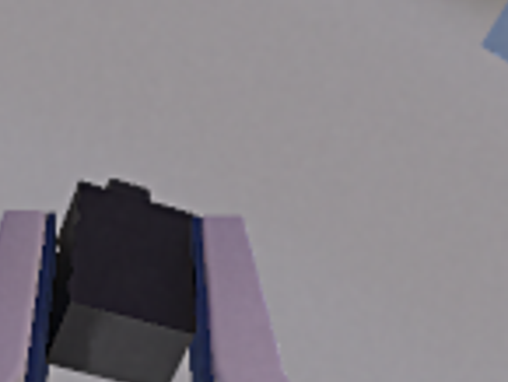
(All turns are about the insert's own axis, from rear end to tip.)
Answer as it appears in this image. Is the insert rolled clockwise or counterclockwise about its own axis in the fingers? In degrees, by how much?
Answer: Clockwise, 18 degrees
